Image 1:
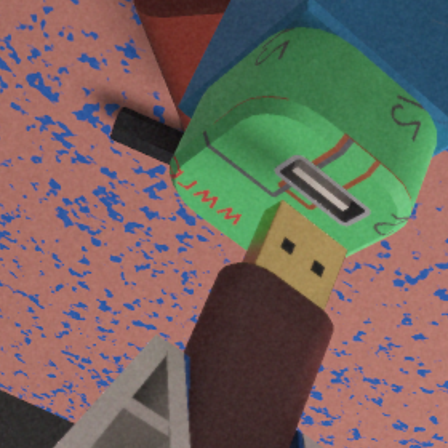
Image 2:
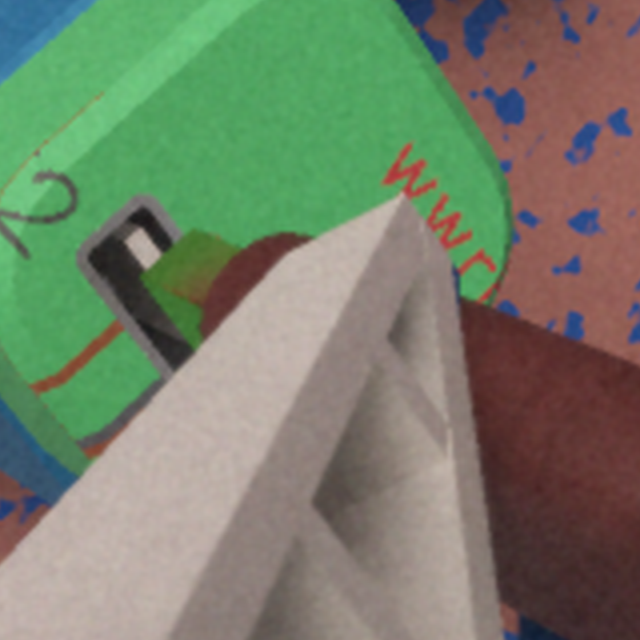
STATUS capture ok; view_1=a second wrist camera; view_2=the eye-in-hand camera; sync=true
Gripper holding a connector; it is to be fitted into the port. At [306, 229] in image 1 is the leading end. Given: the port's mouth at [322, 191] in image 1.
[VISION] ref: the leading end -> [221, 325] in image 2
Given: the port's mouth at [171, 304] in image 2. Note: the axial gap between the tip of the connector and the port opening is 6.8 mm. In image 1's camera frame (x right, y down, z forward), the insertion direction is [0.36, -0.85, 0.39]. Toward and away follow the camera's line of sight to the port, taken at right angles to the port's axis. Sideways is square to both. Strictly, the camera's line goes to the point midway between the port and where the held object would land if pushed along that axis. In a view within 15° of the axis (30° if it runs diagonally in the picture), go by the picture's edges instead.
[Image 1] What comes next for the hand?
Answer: It's lined up and straight, so slide it straight in.
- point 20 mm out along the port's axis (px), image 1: [275, 307]
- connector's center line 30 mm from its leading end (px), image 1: [230, 414]
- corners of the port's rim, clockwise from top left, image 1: [278, 171], [299, 157], [366, 211], [344, 223]
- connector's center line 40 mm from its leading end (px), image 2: [586, 499]
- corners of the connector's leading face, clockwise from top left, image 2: [136, 276], [193, 225], [301, 372], [248, 422]
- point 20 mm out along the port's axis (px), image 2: [322, 376]
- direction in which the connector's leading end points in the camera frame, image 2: [-0.49, -0.26, 0.83]
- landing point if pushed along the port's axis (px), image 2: [173, 302]
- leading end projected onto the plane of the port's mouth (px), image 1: [322, 191]
